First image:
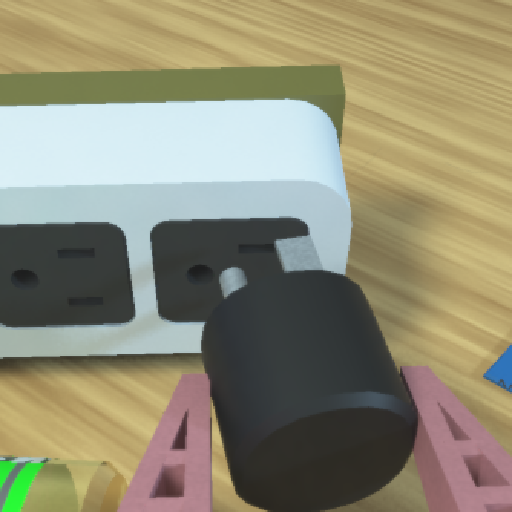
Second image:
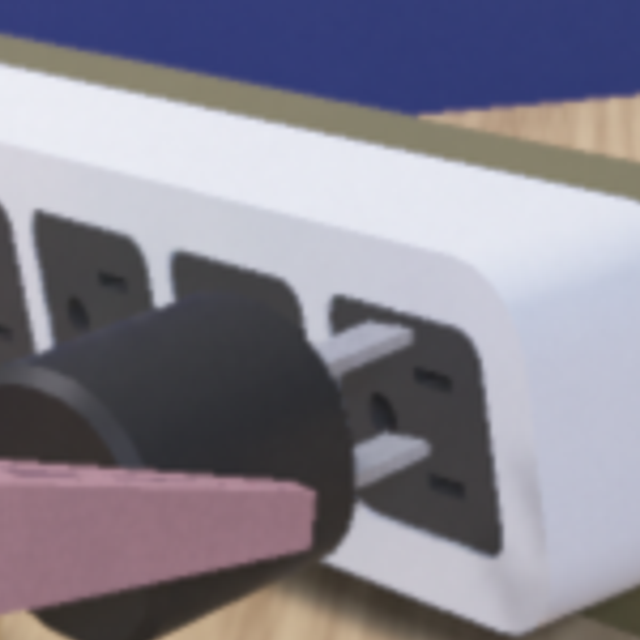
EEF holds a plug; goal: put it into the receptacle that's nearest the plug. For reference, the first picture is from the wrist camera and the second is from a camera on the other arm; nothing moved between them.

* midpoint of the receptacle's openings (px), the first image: (230,274)
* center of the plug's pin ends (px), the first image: (263,270)
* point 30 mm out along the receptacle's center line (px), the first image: (235,392)
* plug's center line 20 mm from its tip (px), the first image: (289,351)
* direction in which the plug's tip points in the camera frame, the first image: [-0.20, -0.78, 0.60]
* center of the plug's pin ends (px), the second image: (367,381)
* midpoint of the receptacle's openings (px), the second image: (413,425)
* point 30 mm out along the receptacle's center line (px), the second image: (186,503)
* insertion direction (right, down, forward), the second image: [0.72, -0.33, 0.61]
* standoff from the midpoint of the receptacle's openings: 9.0 mm
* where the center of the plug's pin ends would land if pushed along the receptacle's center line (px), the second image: (433,359)
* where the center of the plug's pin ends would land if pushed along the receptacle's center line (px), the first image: (260,238)
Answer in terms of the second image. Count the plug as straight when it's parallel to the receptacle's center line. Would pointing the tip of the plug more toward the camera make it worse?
No
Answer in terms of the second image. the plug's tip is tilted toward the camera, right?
no
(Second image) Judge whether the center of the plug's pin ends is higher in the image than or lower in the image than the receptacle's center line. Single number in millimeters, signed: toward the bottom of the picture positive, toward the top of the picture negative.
-6.2
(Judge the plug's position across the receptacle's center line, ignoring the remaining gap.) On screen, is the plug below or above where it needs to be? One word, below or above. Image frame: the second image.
above
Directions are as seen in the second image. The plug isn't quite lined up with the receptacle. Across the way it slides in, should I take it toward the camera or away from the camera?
away
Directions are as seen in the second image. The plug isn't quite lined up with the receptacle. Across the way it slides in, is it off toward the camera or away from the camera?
toward
